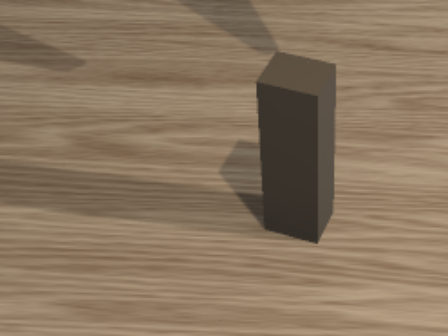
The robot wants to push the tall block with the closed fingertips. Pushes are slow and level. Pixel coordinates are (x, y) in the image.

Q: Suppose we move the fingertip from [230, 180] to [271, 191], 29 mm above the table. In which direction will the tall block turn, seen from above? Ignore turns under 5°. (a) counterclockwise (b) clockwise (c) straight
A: a
